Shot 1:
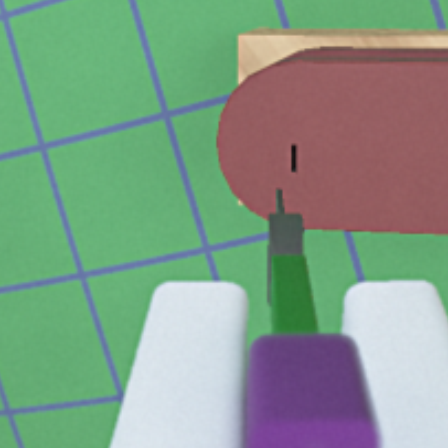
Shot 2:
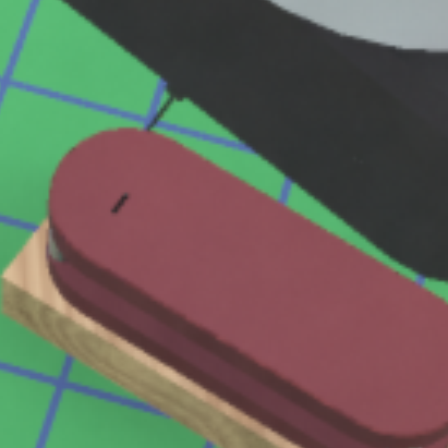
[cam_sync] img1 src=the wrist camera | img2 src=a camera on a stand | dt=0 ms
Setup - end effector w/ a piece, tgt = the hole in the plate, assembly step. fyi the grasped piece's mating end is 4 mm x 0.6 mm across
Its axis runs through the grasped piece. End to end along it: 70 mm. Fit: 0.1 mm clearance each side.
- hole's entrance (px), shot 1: [293, 158]
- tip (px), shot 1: [278, 203]
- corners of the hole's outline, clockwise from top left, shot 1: [291, 144], [296, 144], [296, 172], [290, 172]
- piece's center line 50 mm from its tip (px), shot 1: [297, 372]
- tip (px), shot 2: [155, 121]
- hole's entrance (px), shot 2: [120, 203]
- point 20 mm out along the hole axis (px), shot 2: [126, 136]
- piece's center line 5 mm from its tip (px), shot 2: [164, 107]
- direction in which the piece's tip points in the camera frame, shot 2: [-0.26, 0.25, 0.93]
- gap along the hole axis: 27.8 mm
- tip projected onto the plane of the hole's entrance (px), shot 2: [144, 215]
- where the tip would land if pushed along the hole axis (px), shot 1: [322, 157]
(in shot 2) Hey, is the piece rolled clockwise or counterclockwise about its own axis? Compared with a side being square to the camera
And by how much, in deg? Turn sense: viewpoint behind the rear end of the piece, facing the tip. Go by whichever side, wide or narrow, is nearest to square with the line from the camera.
Unclear from this view: probably between 21° clockwise and 12° counterclockwise. I'd look again from closer, or from another side.
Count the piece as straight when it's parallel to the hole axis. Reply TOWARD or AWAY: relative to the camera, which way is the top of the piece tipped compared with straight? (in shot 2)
TOWARD
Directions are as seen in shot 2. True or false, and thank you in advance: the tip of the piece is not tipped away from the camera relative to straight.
False
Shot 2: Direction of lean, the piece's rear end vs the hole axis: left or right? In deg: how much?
right, 13°
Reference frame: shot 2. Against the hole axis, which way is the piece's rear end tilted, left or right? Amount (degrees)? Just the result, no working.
right, 13°
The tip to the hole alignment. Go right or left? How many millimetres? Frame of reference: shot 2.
left, 3.8 mm
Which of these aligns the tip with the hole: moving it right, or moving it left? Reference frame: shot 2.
left
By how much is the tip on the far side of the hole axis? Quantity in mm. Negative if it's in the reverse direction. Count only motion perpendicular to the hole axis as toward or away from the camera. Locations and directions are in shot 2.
-1.7
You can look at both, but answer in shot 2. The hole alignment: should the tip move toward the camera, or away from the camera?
away
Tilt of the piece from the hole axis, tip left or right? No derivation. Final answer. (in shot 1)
left
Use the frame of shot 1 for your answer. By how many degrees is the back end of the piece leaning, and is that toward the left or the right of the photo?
15°, toward the right.
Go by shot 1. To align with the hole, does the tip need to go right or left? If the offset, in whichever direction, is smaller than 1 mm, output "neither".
left
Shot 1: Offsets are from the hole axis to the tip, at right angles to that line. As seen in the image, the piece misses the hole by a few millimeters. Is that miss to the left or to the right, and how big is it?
To the right, 4.2 mm
